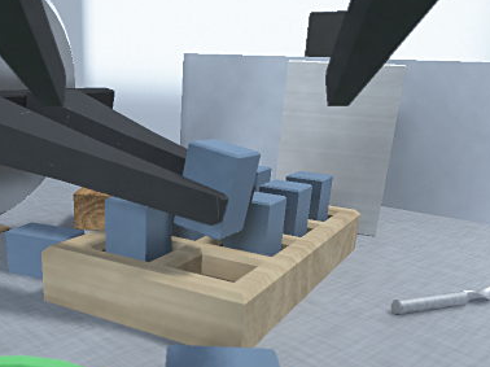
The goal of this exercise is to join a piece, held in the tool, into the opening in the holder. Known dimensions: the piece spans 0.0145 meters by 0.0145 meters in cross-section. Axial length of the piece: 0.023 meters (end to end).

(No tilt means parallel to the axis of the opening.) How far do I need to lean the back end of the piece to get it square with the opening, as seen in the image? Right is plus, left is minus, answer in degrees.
-8.7°

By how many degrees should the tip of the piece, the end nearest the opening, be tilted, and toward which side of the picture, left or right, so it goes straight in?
8.7° to the right

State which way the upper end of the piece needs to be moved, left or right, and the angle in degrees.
Left, 8.7 degrees

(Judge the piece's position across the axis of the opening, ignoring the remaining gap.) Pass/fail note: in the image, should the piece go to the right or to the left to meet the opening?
To the right

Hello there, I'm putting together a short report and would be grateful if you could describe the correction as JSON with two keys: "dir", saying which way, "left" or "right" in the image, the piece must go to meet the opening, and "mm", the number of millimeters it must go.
{"dir": "right", "mm": 3}

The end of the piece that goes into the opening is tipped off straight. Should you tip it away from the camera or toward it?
toward

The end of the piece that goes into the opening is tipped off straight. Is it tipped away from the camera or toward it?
away

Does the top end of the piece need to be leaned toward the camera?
No
